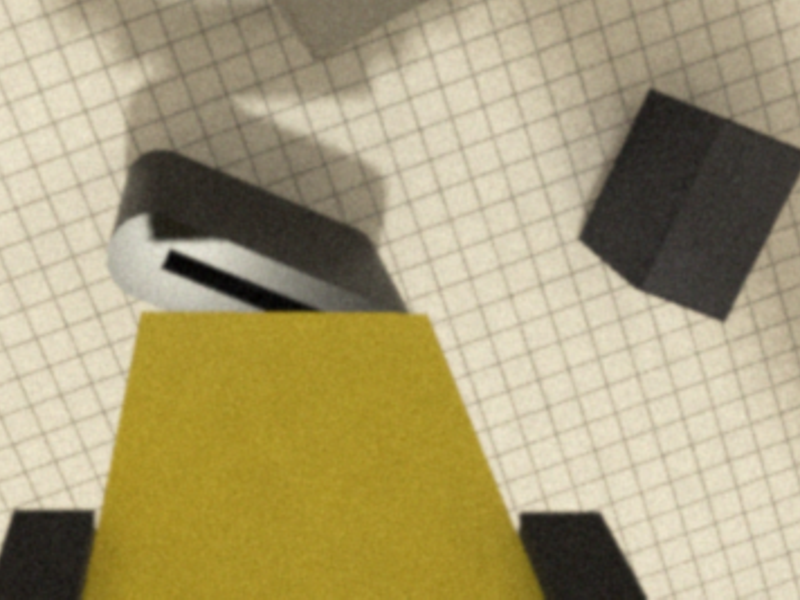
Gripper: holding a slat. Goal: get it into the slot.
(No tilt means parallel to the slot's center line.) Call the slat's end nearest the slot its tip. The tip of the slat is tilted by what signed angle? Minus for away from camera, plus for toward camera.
+3°

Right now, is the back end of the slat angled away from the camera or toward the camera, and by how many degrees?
Away from the camera, 3 degrees

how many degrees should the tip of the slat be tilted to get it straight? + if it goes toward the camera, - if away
-3°

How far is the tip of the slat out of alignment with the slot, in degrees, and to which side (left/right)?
3 degrees, right

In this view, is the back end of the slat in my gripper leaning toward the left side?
Yes

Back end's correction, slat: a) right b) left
a

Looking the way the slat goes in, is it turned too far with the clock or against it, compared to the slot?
Against it

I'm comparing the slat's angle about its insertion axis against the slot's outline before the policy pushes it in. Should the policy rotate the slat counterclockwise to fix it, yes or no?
No.

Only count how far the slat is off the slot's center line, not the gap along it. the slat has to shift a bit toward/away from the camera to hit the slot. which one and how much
away, 7.4 mm

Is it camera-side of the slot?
Yes.
